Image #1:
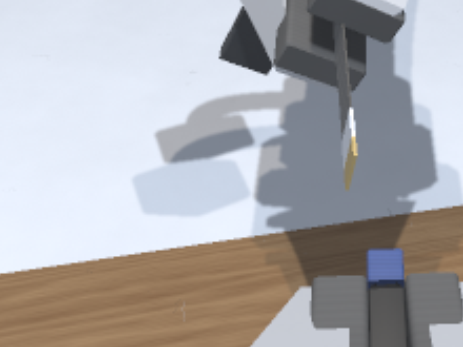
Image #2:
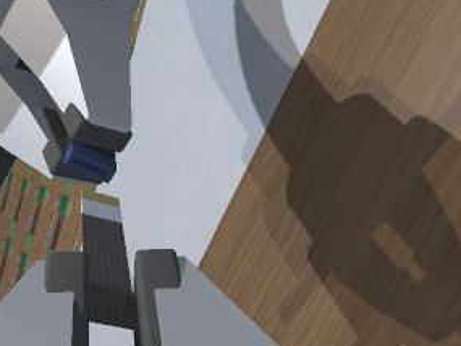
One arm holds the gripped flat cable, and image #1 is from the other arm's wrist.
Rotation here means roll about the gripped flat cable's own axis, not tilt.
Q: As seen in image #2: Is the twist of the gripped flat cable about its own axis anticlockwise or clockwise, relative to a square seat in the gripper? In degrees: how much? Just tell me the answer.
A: 19° clockwise
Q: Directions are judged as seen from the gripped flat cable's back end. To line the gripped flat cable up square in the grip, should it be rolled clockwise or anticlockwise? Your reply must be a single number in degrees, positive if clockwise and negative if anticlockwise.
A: -19
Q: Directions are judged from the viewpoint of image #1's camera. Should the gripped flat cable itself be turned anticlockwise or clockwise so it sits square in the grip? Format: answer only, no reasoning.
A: Clockwise
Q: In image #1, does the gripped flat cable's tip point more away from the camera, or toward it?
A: Toward
